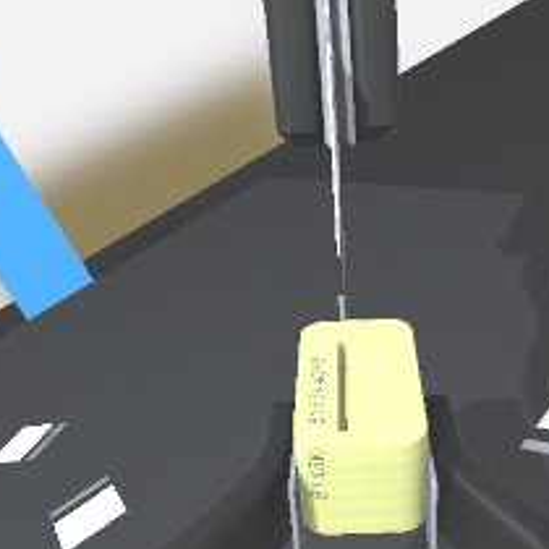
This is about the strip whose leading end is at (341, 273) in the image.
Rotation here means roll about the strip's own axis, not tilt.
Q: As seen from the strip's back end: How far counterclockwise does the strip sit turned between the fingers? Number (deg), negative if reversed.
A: -6

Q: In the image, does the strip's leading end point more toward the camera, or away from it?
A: Away
